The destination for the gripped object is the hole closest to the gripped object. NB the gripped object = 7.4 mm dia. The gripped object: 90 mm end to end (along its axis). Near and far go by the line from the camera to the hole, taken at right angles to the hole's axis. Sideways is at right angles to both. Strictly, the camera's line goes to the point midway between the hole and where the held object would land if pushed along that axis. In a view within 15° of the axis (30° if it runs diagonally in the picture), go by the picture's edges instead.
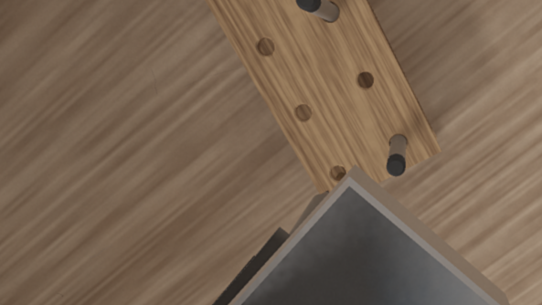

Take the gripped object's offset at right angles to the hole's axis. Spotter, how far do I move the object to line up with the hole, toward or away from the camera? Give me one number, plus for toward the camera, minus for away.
-1.6 mm

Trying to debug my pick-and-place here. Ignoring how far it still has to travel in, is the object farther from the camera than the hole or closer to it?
Closer
